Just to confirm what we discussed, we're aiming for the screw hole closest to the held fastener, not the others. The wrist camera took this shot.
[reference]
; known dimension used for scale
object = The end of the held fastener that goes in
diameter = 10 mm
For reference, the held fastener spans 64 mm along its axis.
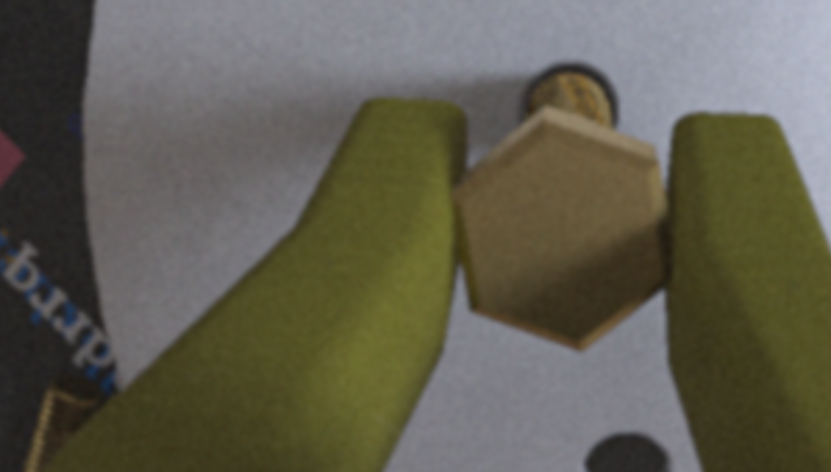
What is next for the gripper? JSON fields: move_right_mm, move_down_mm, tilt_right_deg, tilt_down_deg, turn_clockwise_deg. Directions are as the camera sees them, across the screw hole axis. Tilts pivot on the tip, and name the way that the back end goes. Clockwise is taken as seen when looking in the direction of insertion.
{"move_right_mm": 0.0, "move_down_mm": 0.0, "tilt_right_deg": 0, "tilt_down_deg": 0, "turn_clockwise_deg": 0}

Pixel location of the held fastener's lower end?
(568, 112)

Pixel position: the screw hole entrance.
(568, 110)

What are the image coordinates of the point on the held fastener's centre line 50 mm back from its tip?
(565, 201)

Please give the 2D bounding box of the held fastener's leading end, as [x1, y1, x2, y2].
[529, 73, 607, 150]

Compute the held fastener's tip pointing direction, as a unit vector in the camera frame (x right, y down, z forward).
[0.16, -0.04, 0.99]

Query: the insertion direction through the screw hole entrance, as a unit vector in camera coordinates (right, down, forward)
[0.16, -0.04, 0.99]

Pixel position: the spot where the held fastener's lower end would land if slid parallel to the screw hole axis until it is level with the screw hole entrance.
(568, 110)

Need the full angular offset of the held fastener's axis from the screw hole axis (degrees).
0 deg
